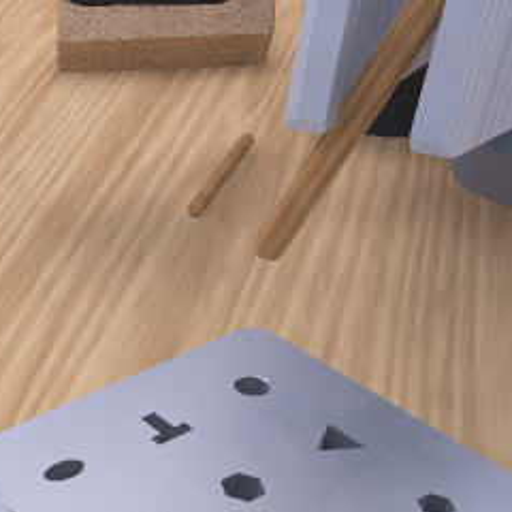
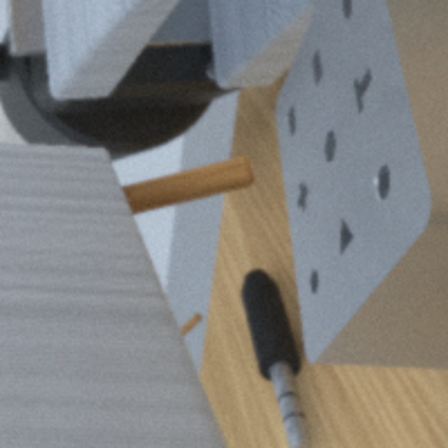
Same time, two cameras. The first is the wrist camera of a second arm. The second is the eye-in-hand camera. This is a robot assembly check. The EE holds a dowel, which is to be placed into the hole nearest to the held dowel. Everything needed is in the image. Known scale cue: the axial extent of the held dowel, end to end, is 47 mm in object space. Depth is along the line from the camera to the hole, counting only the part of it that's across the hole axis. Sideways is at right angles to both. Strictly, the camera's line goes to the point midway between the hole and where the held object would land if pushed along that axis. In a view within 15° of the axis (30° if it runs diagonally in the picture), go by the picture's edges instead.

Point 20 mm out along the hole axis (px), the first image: [276, 258]
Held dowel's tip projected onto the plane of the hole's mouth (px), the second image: [393, 177]
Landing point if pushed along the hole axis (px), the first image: [242, 370]
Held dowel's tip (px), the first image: [264, 253]

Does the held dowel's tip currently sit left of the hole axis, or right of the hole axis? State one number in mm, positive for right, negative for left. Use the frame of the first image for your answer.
-1.6

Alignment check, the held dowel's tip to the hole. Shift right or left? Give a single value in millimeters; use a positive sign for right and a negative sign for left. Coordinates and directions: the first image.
1.6
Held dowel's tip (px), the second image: [251, 170]

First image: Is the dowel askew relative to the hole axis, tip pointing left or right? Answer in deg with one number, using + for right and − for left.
-20

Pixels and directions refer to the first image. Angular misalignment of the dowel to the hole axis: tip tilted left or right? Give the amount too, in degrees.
20° left
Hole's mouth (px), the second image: [382, 181]

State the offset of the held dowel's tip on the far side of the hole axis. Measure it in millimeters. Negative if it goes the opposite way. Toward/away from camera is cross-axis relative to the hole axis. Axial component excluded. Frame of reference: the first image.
3.3

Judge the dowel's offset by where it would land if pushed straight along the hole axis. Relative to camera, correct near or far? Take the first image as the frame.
Near
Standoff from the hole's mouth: 18.8 mm
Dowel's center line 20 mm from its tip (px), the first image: [350, 122]
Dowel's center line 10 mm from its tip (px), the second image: [176, 188]

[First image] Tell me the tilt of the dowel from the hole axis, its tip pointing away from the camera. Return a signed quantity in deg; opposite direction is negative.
7

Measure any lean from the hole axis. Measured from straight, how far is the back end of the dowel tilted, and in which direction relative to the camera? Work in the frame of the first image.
7°, toward the camera
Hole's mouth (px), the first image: [252, 385]
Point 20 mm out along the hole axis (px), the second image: [236, 174]

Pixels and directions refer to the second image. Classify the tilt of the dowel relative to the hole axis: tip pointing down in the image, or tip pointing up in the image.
Up

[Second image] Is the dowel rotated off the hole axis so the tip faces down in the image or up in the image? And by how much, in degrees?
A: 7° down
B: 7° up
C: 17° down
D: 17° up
D
